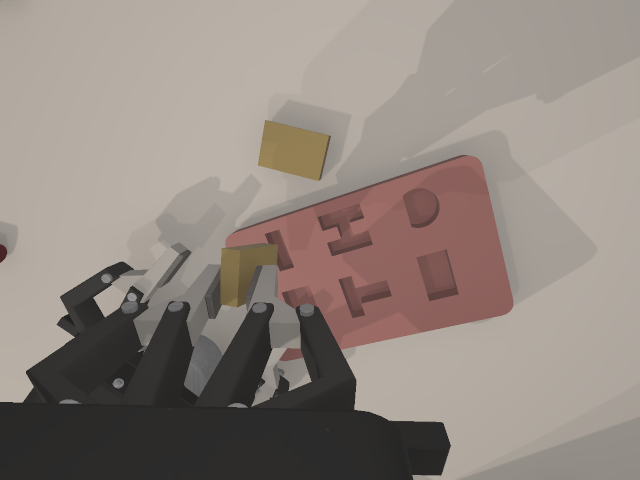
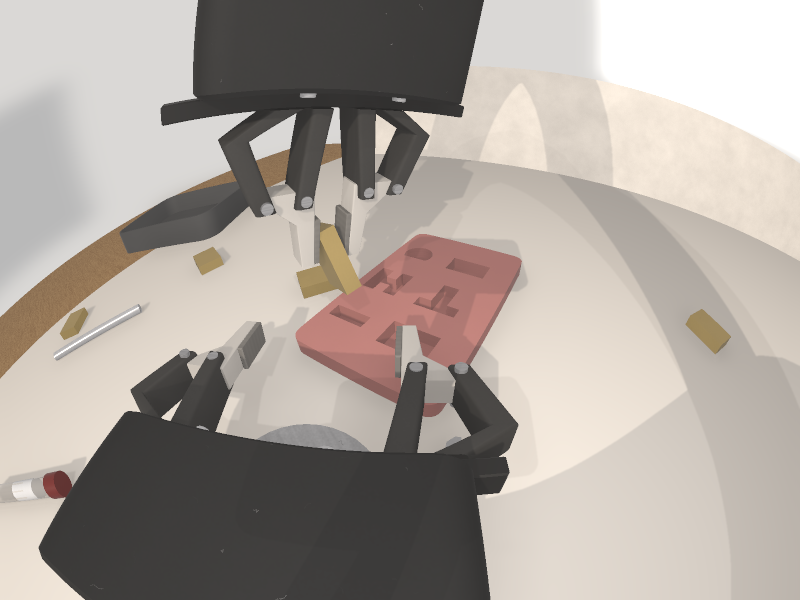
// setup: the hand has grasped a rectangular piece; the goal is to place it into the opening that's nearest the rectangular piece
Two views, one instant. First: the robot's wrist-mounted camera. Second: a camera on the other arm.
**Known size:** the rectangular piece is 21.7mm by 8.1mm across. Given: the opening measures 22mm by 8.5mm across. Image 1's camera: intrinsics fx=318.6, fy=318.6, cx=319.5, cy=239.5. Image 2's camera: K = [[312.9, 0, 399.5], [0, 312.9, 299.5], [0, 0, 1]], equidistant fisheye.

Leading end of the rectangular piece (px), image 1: (268, 266)
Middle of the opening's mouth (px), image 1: (279, 250)
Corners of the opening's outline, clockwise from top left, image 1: (264, 234), (279, 229), (294, 267), (280, 271)
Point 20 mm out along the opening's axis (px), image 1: (267, 264)
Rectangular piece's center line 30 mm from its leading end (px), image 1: (231, 277)
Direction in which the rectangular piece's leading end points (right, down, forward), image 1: [0.32, -0.06, 0.94]
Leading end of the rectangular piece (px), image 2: (344, 284)
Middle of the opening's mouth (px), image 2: (349, 315)
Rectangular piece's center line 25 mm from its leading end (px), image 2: (323, 239)
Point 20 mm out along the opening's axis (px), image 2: (343, 283)
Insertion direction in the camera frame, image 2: [0.05, 0.80, 0.60]
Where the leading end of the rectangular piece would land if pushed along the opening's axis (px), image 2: (350, 316)
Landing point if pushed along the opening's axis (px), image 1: (280, 252)
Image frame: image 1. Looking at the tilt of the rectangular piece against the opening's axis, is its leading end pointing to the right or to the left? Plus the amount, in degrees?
Right, 10°
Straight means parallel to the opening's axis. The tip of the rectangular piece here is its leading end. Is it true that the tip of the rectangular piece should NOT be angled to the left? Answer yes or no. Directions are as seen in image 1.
no
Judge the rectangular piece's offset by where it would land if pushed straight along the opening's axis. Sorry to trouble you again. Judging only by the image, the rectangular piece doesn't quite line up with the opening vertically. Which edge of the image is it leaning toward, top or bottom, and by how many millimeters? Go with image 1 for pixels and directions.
Bottom, 1.0 mm
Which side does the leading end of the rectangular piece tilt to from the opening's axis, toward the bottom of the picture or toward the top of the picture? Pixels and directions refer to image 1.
Down
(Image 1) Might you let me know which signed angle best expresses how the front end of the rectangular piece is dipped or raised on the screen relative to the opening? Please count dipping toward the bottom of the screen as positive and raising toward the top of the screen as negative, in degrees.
+13°
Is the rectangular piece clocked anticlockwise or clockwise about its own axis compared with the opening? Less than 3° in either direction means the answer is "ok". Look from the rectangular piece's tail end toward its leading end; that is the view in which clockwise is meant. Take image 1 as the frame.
Clockwise
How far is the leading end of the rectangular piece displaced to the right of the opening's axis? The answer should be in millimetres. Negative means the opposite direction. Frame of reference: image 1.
0.4
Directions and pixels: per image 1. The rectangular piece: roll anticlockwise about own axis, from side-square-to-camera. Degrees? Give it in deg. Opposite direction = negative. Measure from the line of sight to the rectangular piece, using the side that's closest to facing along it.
-21
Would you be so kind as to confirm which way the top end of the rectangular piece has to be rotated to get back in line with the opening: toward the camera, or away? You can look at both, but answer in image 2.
Toward
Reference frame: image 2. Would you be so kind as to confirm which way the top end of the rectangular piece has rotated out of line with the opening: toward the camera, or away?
Away
